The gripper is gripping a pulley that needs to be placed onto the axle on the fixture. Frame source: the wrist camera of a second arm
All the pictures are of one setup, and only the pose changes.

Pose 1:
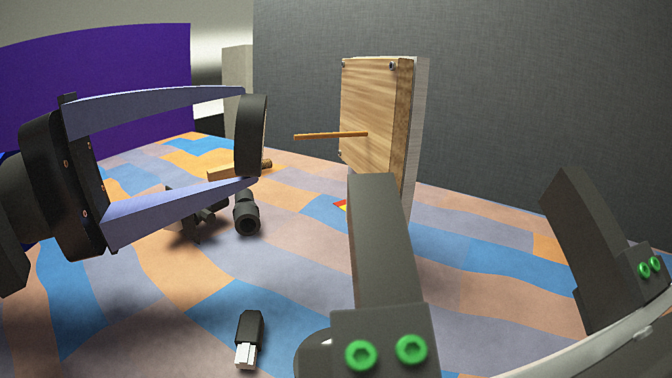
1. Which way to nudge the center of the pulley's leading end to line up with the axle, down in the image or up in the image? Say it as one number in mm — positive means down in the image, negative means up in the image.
3
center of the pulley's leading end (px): (263, 135)
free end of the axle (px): (294, 137)
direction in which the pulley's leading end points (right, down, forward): [0.97, 0.05, 0.26]

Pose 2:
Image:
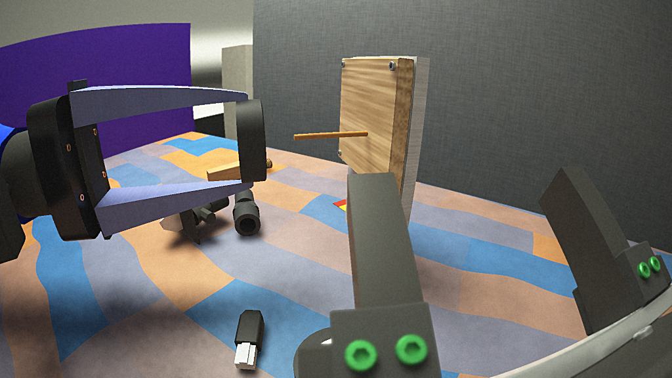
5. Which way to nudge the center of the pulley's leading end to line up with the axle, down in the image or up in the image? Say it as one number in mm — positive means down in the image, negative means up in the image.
0
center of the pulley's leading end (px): (262, 139)
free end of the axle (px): (294, 137)
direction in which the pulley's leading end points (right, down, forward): [0.94, -0.11, 0.32]

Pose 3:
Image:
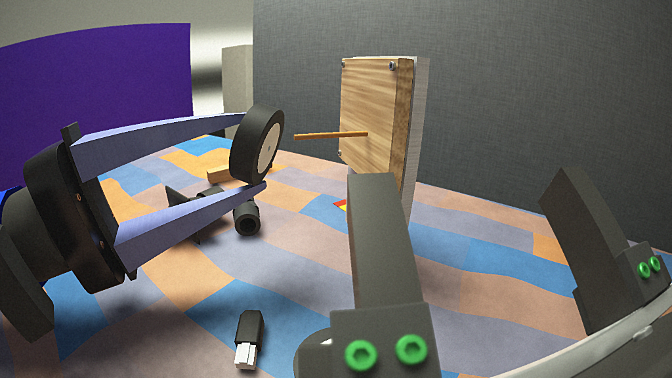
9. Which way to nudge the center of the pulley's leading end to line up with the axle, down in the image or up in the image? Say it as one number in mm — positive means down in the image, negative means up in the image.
-6
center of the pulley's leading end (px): (269, 148)
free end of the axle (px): (294, 137)
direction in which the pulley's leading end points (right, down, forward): [0.94, 0.35, 0.04]

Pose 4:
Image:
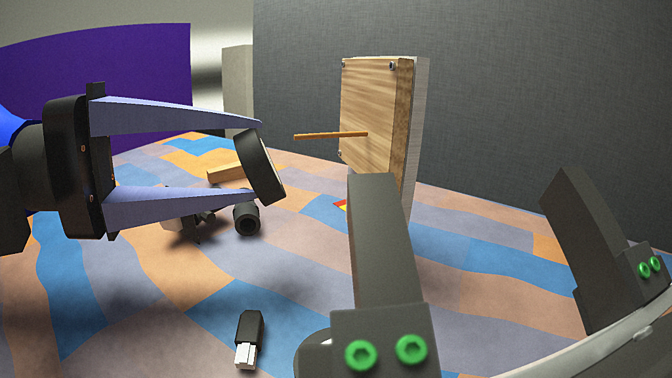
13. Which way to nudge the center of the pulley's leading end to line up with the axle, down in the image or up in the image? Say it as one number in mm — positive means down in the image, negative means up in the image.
-15
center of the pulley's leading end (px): (270, 161)
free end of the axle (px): (294, 137)
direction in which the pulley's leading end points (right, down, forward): [0.90, -0.42, 0.14]

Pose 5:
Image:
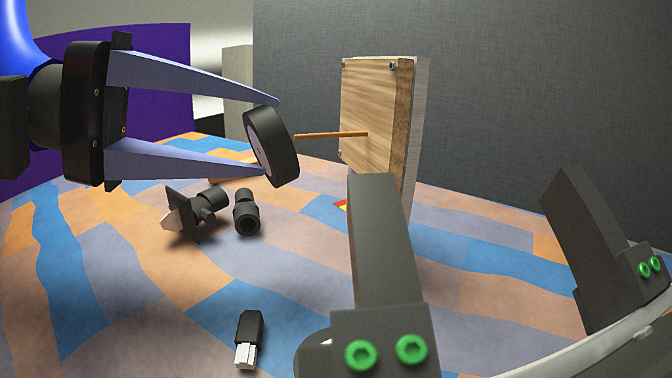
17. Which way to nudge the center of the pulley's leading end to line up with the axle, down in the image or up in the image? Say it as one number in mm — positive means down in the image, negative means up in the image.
-2
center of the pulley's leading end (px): (280, 141)
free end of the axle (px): (294, 137)
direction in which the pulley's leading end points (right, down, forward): [0.83, -0.44, 0.34]

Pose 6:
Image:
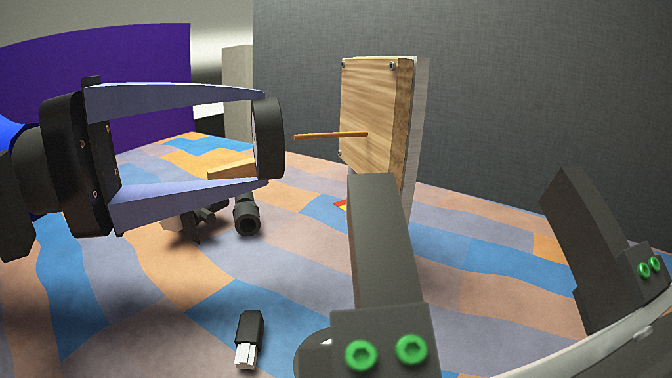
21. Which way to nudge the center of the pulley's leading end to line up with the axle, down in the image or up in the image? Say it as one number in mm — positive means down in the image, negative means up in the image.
1
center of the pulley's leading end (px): (278, 137)
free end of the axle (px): (294, 137)
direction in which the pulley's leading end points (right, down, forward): [0.93, -0.12, 0.33]

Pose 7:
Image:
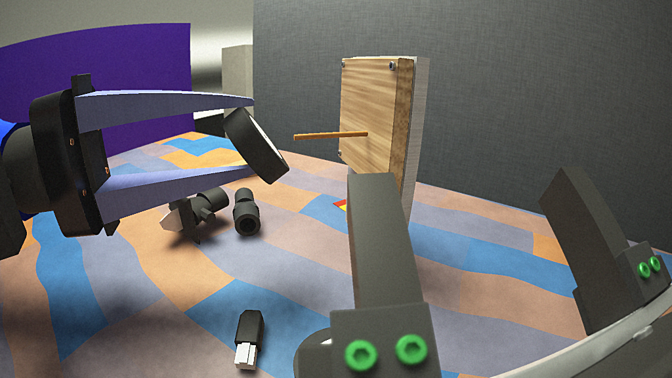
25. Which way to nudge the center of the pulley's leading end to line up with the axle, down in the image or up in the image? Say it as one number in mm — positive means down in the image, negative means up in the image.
2
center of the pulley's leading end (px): (265, 137)
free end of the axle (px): (294, 137)
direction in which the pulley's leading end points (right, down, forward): [0.80, -0.60, 0.04]

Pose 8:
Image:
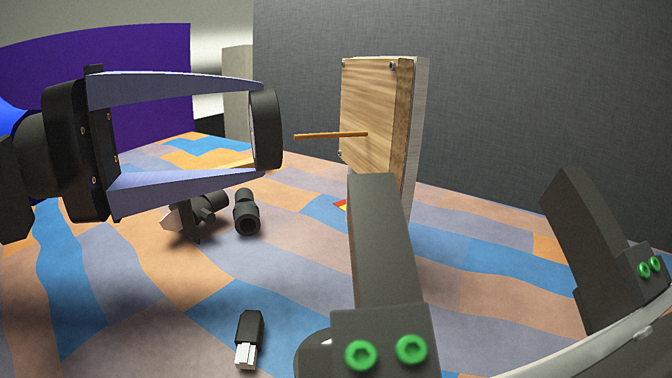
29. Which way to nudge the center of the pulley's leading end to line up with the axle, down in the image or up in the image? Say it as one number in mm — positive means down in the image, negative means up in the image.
7
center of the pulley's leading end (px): (275, 128)
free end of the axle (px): (294, 137)
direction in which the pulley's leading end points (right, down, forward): [0.93, -0.14, 0.34]
